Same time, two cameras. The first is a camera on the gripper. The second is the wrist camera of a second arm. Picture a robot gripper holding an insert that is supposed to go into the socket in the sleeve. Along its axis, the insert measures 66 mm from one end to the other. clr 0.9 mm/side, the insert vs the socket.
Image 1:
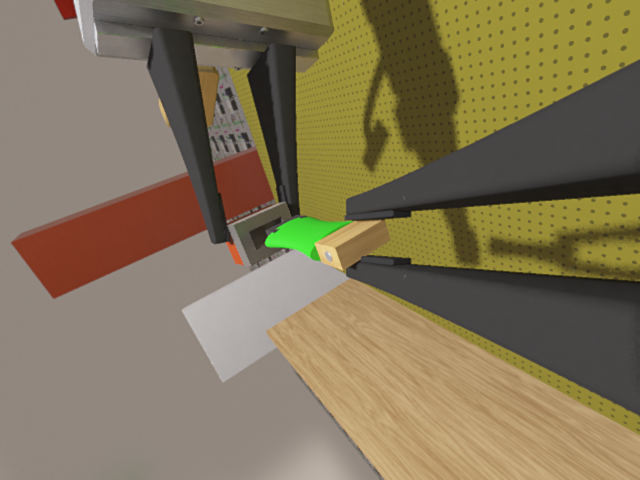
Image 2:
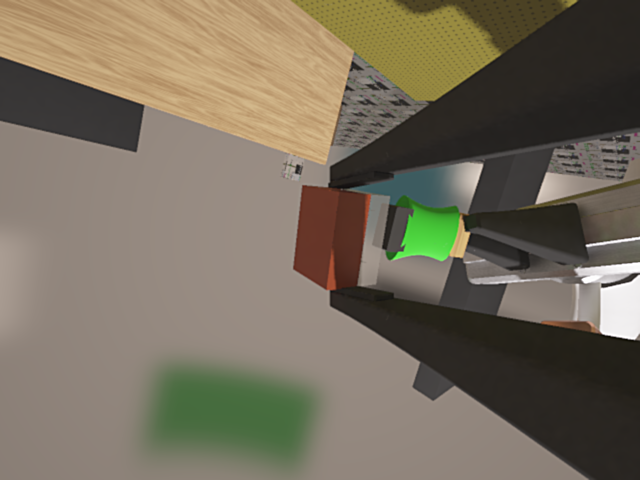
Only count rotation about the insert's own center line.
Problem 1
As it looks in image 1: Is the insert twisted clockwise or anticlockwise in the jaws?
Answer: Anticlockwise
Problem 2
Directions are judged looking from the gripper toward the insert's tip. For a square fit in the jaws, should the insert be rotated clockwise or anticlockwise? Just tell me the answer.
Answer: Clockwise
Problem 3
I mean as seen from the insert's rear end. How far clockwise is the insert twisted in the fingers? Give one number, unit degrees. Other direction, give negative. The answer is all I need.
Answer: -26
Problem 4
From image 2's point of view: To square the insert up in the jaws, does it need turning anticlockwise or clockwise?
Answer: Anticlockwise
